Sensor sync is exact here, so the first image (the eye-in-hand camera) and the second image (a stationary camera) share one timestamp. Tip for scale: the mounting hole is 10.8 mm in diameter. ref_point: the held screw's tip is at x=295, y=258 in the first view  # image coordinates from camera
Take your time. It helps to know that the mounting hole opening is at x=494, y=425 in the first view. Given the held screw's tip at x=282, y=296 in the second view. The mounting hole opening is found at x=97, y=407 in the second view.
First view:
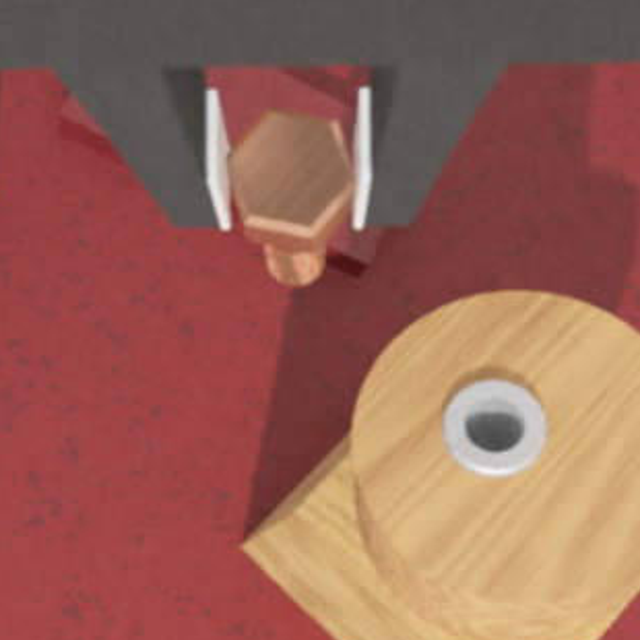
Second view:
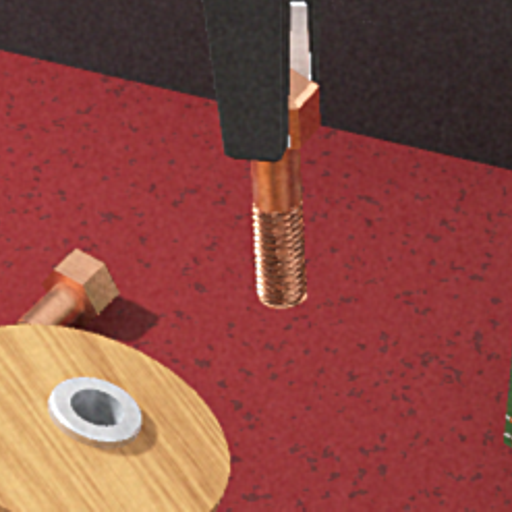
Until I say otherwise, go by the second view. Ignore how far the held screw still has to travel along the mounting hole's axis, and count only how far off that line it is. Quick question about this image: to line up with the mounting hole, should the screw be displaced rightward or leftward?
It should be displaced leftward.
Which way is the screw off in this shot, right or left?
It's off to the right.
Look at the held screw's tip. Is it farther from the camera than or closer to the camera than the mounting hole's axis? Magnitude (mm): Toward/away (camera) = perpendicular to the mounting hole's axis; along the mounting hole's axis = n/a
farther, 32.7 mm
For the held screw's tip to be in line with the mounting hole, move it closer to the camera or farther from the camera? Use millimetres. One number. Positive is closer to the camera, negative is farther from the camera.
32.7
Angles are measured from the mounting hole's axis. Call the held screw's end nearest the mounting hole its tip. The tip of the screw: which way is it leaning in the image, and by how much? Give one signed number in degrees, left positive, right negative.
-21°
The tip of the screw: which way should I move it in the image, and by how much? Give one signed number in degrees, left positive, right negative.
21°
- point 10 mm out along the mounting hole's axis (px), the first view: x=500, y=399
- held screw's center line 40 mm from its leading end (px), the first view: x=291, y=188
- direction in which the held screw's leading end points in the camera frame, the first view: [0.01, 0.01, 1.00]
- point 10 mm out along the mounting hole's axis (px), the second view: x=112, y=367
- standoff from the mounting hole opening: 17.1 mm
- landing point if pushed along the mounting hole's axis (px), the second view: x=256, y=362
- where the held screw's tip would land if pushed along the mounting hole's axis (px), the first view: x=302, y=310
